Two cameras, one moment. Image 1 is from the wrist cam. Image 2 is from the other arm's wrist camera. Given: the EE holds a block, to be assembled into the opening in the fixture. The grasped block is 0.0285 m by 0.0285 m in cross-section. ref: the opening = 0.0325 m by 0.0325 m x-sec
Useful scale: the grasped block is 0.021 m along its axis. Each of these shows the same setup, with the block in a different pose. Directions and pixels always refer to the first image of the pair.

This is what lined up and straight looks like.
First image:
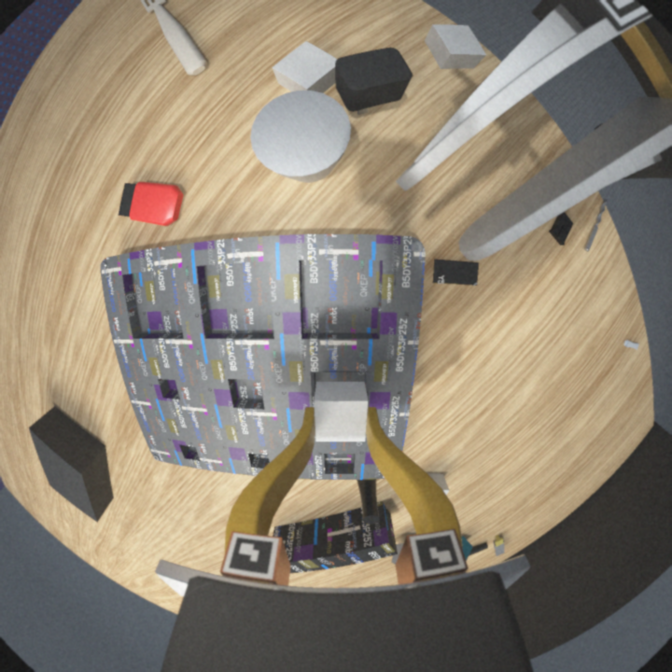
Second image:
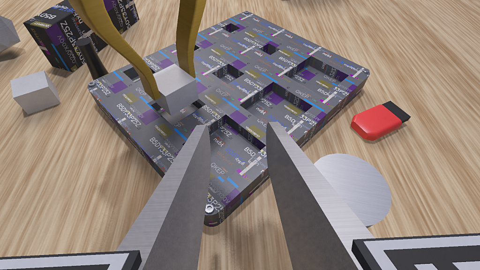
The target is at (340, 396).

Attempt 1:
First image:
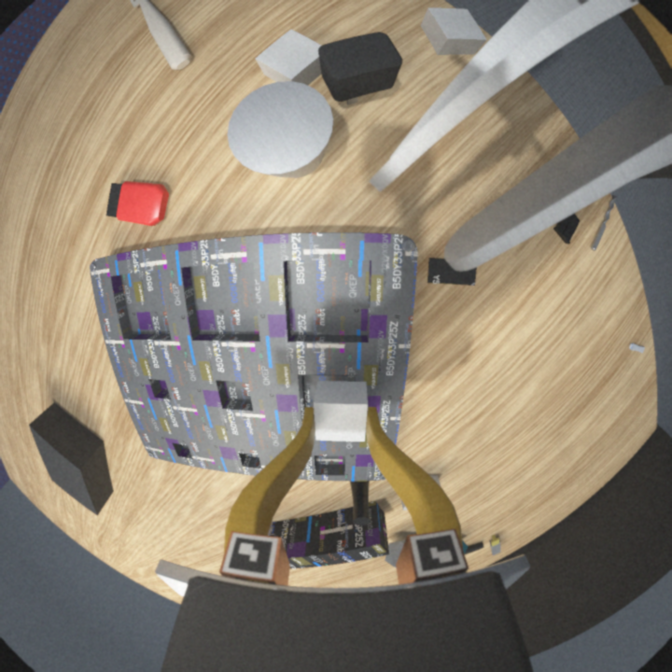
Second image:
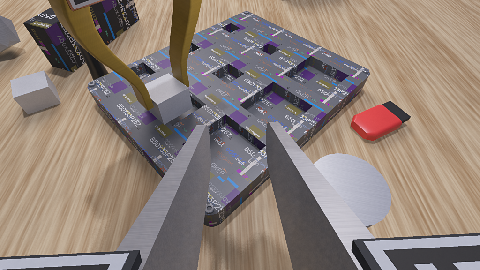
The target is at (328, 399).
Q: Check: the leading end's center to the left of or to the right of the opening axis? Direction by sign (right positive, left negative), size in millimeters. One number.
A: 8.0
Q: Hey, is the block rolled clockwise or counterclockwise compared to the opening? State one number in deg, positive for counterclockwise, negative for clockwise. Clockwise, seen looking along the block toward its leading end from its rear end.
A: 0
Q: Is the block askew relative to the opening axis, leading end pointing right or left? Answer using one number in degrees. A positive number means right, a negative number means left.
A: 2
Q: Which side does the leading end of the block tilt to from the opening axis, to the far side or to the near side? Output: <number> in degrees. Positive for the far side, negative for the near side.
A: -3
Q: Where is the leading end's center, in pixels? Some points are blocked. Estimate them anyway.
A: (341, 400)

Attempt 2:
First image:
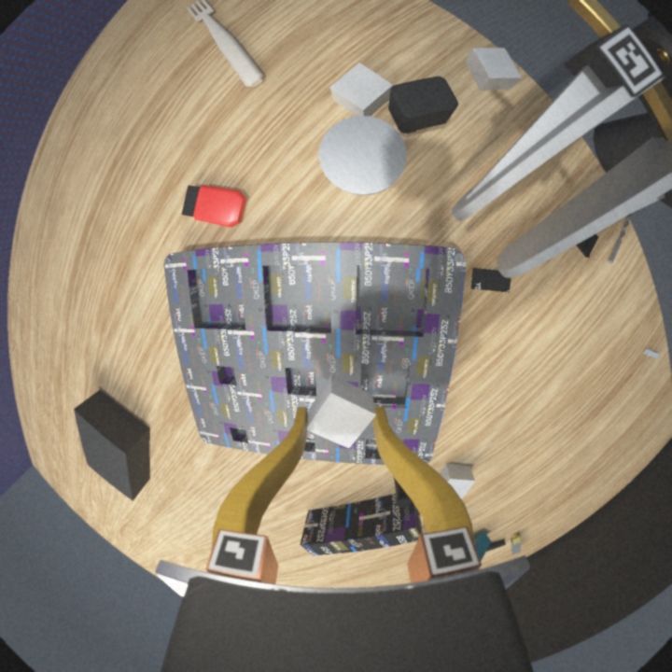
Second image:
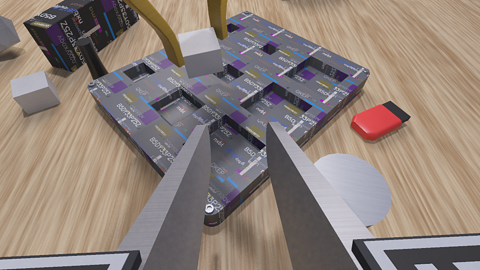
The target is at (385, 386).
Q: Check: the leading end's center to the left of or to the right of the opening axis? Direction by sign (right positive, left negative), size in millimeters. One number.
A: -29.8
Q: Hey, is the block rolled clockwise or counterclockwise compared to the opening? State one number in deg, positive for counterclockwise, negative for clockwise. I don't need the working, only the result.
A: -30
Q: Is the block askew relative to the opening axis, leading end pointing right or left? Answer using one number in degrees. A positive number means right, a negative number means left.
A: -7
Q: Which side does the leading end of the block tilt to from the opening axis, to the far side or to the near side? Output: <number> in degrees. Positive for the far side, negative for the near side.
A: 1
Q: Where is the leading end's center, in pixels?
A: (340, 401)

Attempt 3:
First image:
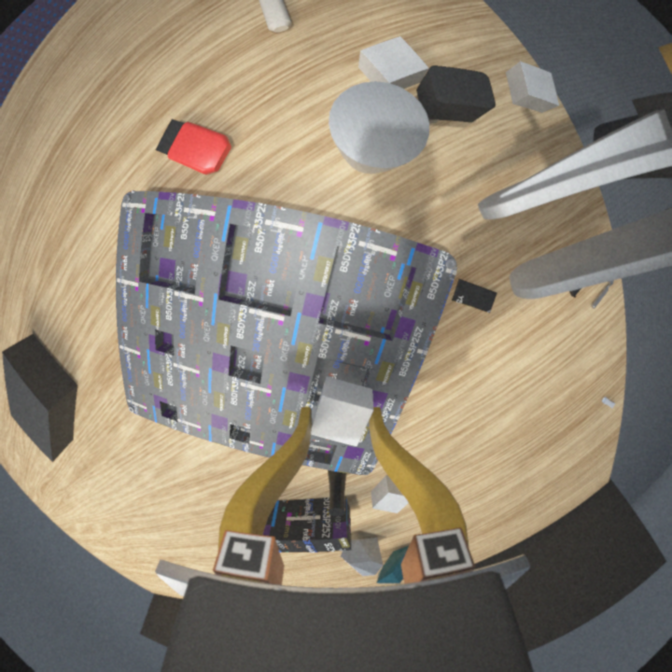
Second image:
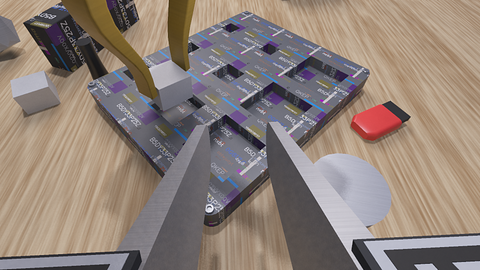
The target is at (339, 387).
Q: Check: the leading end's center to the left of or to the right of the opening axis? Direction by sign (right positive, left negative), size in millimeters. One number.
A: 2.0
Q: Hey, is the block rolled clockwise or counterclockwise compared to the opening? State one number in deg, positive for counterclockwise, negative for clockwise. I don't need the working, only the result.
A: -2
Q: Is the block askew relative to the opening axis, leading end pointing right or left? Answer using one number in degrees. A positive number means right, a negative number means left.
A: 4
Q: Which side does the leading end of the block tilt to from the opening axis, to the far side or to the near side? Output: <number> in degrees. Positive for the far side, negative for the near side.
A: 1
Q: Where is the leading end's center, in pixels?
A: (342, 401)
